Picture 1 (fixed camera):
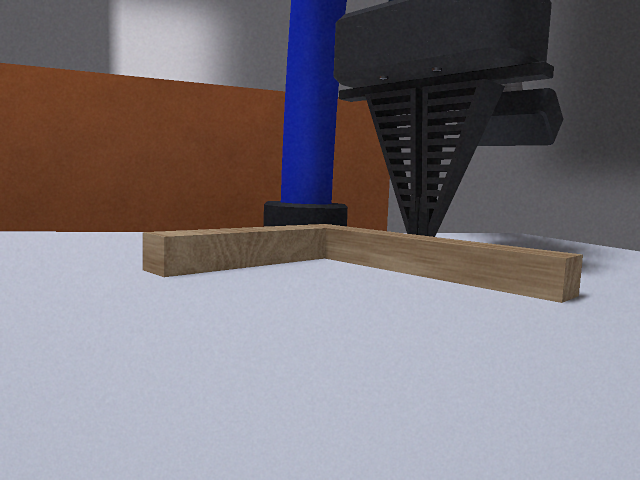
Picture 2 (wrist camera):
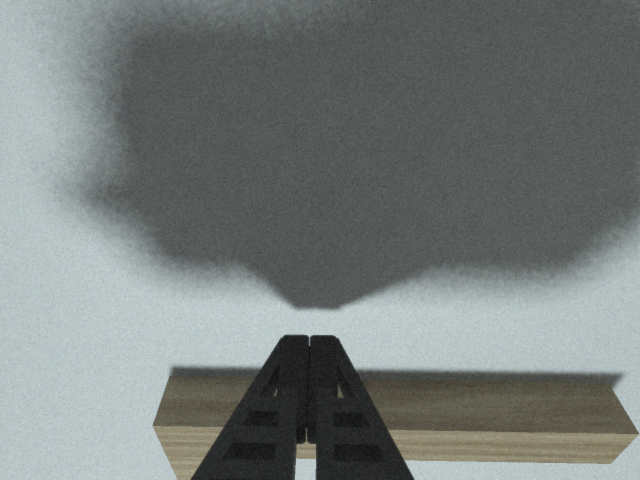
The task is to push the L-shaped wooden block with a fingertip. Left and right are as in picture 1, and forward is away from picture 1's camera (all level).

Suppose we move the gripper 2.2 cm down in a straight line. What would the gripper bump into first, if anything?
The table
